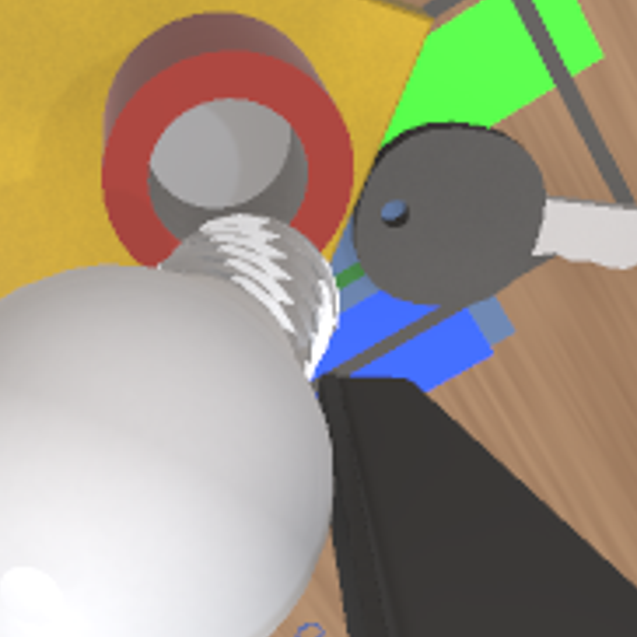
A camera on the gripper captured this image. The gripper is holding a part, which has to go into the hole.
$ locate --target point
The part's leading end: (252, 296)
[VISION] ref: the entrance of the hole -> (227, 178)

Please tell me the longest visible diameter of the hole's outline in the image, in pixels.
161
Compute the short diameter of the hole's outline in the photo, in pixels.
153
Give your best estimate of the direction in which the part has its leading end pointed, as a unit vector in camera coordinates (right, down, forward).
[0.35, -0.44, 0.83]
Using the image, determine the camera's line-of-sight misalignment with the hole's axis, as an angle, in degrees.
18
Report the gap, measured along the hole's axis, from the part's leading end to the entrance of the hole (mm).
32
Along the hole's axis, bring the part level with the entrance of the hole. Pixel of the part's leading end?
(227, 192)
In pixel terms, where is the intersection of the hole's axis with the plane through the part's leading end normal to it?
(253, 280)
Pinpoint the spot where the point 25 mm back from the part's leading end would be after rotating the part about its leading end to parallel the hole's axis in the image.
(282, 419)
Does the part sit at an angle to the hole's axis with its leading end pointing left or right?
Right
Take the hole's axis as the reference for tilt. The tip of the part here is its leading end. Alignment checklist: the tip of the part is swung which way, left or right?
right
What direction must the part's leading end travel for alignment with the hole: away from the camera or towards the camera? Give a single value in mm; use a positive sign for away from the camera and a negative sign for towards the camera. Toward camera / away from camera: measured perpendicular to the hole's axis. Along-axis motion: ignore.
-2
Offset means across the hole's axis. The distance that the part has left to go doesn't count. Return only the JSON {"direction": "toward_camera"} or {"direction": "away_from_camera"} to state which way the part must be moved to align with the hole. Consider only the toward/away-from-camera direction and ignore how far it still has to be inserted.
{"direction": "toward_camera"}
